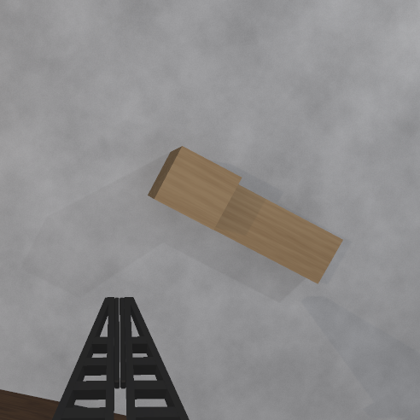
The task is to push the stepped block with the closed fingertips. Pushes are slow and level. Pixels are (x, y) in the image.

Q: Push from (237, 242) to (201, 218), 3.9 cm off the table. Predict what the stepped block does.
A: It slides, and turns clockwise by about 10° (seen from above).
